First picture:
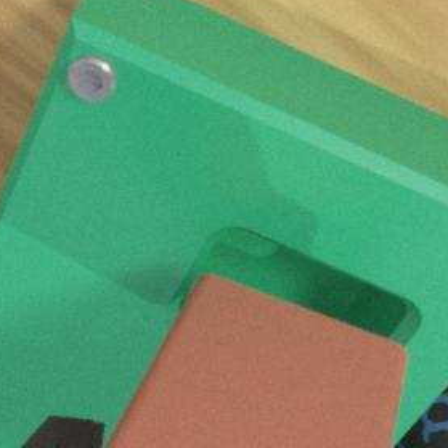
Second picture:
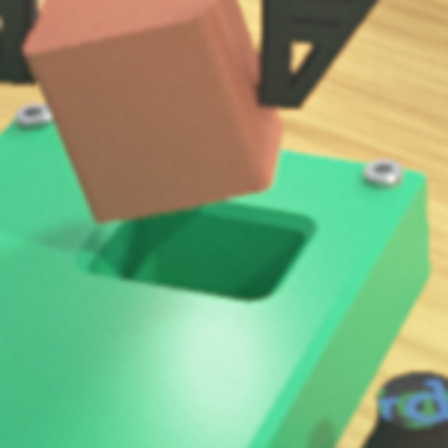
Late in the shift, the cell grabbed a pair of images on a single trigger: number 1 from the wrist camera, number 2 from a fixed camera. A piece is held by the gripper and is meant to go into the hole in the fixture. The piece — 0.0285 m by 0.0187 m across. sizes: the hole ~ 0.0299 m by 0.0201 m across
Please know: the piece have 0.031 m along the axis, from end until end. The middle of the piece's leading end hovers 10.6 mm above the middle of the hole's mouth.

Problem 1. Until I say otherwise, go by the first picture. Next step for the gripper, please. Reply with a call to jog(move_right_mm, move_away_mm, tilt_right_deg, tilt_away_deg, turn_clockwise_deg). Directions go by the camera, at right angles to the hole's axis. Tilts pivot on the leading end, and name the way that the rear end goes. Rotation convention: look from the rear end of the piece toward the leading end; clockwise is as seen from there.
jog(0.1, 3.2, 13, 2, 15)
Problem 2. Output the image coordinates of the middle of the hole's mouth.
x=289, y=319
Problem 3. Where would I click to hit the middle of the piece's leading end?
x=288, y=358
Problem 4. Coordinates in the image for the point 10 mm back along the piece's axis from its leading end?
x=267, y=415
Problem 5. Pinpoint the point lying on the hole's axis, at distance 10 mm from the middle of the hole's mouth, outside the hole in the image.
x=288, y=372
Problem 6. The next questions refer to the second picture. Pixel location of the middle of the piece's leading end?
x=190, y=173
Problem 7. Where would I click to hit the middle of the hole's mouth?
x=197, y=243
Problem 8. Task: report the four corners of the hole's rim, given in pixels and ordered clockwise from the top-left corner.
x=136, y=192, x=311, y=222, x=262, y=297, x=79, y=264
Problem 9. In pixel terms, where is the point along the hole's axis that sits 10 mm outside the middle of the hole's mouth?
x=191, y=189
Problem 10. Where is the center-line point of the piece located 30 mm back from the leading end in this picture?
x=126, y=7
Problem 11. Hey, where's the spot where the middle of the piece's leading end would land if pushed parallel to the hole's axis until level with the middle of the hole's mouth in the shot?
x=195, y=231
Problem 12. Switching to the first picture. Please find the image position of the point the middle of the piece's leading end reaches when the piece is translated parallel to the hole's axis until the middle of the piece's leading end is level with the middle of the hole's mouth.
x=289, y=302
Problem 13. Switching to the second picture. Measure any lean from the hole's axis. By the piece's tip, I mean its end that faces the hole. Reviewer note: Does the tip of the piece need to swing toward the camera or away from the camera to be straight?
The tip needs to swing 2.7° away from the camera.
